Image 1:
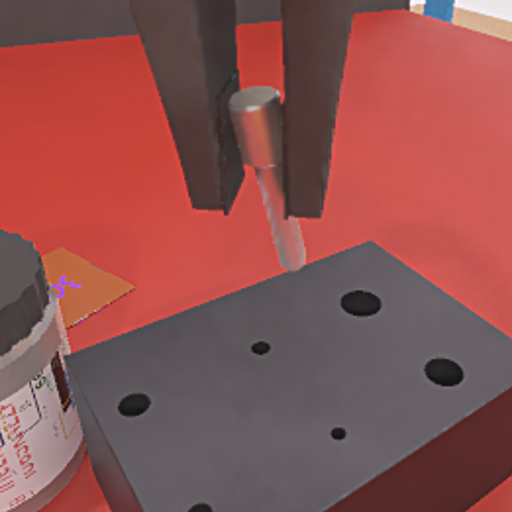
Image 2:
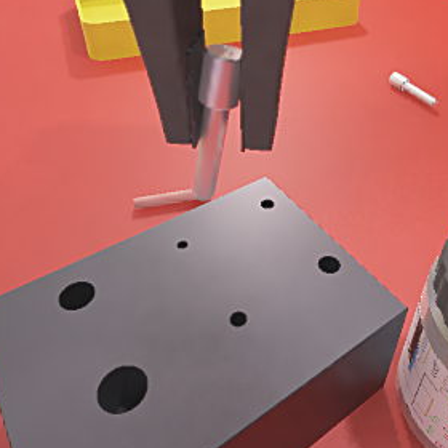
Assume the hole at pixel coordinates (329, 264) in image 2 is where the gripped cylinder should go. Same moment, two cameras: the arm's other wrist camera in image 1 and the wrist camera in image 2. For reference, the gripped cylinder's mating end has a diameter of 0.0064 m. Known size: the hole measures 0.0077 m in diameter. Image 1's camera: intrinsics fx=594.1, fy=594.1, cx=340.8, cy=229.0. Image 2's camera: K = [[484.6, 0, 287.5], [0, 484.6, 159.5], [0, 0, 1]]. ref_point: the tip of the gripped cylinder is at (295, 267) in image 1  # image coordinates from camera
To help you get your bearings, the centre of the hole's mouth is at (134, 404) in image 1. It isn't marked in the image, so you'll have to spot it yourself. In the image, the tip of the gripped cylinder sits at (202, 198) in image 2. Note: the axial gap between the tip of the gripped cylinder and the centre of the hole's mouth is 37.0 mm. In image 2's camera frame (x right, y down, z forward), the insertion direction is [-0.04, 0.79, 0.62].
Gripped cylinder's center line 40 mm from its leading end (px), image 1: (256, 109)
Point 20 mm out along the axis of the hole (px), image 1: (122, 343)
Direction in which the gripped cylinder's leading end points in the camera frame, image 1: [0.14, 0.79, 0.60]
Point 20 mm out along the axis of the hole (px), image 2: (334, 222)
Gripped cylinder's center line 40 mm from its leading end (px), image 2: (224, 62)
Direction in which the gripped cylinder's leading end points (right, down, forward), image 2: [-0.22, 0.83, 0.51]
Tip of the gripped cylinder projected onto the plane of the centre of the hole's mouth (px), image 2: (210, 282)
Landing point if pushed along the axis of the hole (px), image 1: (294, 383)
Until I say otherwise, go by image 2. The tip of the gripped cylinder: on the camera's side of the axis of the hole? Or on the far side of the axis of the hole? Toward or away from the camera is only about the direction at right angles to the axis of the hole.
Camera's side
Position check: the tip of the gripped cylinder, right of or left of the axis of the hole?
Left
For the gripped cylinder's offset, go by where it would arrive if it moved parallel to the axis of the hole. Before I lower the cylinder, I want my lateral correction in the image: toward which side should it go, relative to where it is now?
The right.
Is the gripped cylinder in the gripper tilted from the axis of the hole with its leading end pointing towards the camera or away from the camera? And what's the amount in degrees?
Towards, 6°
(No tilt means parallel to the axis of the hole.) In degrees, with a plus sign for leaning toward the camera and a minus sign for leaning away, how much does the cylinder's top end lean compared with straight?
-6°
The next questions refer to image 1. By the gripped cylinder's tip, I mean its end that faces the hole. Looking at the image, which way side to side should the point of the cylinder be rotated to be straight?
Left
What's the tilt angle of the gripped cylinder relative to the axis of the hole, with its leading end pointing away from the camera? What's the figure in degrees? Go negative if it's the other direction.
4
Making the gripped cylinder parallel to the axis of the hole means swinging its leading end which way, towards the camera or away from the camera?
Towards
